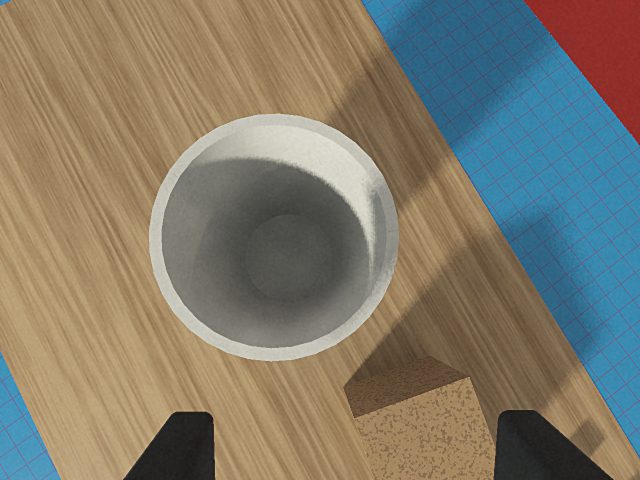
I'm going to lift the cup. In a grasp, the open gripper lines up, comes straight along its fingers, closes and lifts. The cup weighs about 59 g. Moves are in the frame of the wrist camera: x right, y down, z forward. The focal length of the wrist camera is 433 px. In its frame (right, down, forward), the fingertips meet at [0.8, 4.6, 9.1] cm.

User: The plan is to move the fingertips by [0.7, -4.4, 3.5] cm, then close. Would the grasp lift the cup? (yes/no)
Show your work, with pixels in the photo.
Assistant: Open fingertips: [269, 246] and [472, 247]
Their height above the table: 9.0 cm
Way in: clear.
The fingers overlap it by 0.5 cm from their tips.
Width at the pads: 0.5 cm
Once gripped, the pads press on it about 5° from head-on.
Weight: about 59 g
Center of mass: [284, 249]
The pads can hold that.
Answer: yes

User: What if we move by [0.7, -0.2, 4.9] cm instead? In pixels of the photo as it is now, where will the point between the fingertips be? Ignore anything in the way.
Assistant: [365, 374]

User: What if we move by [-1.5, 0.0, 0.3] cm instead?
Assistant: [283, 453]
